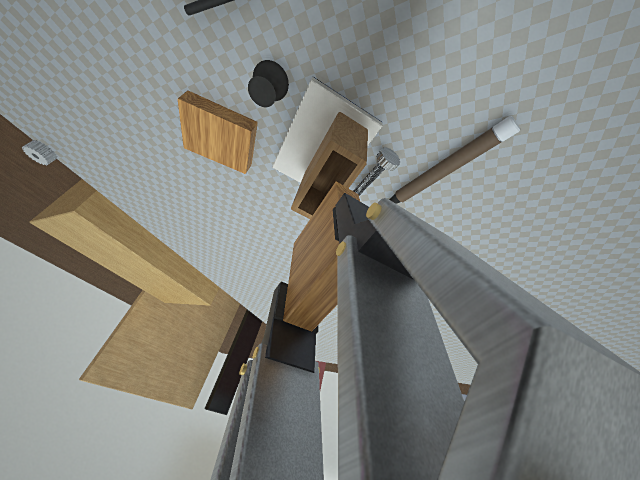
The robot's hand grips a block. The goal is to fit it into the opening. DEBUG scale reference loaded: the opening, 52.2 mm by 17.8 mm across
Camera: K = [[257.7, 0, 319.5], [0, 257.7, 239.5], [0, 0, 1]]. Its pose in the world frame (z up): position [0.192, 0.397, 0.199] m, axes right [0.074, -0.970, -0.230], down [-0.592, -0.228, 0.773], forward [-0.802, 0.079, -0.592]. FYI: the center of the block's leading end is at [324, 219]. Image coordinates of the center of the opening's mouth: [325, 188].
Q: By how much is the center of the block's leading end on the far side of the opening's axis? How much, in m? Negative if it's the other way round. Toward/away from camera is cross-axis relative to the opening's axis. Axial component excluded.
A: +0.0045
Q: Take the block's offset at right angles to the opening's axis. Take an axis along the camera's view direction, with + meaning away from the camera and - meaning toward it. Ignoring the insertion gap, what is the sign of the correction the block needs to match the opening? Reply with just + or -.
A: -
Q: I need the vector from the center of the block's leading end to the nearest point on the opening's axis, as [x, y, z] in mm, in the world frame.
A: [4.8, 3.8, -0.5]
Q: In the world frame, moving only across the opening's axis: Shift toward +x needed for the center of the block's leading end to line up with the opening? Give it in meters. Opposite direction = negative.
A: +0.0048
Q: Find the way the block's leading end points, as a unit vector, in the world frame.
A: [-0.32, 0.20, -0.93]
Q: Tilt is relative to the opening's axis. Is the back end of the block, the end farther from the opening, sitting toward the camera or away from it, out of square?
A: Toward the camera
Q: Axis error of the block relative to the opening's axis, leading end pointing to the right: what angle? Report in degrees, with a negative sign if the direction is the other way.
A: -7
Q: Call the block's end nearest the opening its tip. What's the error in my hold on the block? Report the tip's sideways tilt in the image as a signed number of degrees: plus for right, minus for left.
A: -7°
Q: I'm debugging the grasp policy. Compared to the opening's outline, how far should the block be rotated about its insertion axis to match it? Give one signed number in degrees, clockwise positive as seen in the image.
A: -3°
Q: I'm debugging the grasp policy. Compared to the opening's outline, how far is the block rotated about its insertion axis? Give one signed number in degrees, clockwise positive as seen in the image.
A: 3°
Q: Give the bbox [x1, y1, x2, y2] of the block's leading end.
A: [295, 182, 356, 250]
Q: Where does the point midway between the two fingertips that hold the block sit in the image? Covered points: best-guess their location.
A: [324, 258]
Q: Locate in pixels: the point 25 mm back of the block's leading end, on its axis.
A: [324, 243]
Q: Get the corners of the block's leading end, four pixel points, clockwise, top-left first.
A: [336, 182], [356, 194], [313, 250], [295, 242]
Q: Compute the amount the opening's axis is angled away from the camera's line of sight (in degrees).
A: 33
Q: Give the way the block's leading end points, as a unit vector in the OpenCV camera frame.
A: [0.00, -0.57, 0.82]
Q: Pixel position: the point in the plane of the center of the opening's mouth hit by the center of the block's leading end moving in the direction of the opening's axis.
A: [329, 195]
